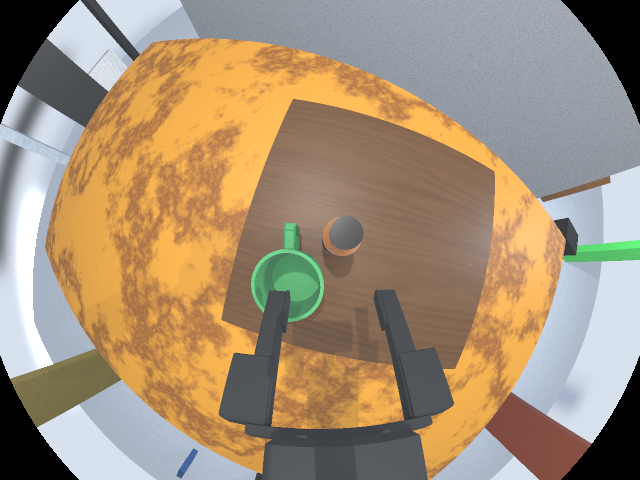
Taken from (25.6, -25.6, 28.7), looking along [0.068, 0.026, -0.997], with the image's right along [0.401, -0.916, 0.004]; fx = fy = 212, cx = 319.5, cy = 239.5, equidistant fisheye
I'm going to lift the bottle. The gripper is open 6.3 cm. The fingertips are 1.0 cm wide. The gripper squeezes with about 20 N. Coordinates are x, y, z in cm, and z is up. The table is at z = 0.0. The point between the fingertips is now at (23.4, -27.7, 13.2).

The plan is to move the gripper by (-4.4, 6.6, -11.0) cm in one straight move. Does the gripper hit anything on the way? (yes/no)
yes
